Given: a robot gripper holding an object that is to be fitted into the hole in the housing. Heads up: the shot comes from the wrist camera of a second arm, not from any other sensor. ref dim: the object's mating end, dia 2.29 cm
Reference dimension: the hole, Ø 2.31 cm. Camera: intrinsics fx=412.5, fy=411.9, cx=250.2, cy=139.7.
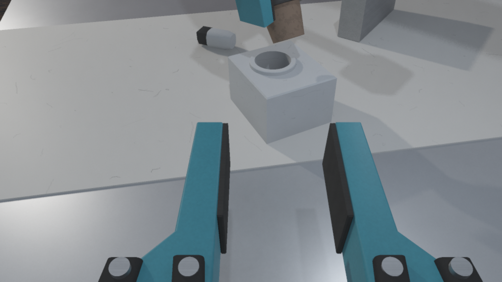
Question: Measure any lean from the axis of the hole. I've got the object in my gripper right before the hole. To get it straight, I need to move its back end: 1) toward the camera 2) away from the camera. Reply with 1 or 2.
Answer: 1
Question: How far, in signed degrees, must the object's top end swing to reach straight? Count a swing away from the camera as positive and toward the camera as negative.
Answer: -28°
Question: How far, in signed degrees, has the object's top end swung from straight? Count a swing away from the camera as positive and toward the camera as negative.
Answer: +28°
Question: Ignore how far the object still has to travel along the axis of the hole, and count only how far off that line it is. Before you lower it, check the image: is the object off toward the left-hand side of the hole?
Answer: No
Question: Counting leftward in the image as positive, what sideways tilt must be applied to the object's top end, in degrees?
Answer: -17°
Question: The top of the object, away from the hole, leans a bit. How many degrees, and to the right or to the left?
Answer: 17° to the left
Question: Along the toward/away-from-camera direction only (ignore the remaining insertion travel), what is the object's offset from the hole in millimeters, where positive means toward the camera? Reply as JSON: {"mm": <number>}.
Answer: {"mm": 2.2}
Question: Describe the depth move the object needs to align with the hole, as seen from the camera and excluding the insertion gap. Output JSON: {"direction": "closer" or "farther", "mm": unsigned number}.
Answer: {"direction": "farther", "mm": 2.2}
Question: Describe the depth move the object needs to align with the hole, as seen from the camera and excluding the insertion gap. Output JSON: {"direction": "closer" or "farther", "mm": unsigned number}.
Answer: {"direction": "farther", "mm": 2.2}
